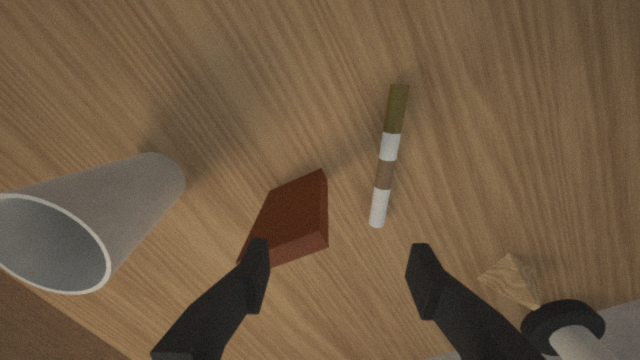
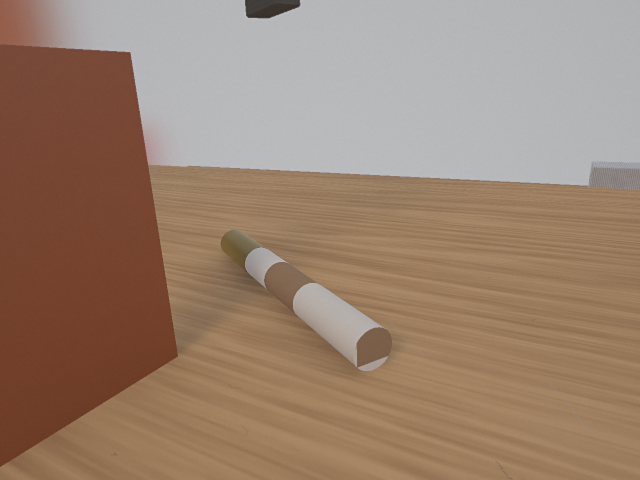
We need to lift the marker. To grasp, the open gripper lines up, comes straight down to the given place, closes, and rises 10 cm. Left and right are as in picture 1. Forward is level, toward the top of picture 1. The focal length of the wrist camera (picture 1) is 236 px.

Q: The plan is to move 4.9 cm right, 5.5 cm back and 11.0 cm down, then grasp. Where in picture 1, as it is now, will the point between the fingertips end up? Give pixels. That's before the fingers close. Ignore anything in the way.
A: (376, 225)

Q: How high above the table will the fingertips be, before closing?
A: 0.8 cm

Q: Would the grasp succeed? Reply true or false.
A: true

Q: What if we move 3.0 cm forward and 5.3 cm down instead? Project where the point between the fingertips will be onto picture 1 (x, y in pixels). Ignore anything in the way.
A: (336, 173)

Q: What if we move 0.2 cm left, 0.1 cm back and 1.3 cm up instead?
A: (335, 276)

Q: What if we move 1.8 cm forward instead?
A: (338, 233)

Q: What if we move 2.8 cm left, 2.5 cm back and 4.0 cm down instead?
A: (298, 245)

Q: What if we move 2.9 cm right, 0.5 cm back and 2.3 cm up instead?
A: (400, 301)

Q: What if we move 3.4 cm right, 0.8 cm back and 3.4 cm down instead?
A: (383, 234)

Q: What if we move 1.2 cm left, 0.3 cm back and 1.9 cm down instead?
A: (318, 240)

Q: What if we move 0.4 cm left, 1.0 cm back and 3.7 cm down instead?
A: (329, 232)
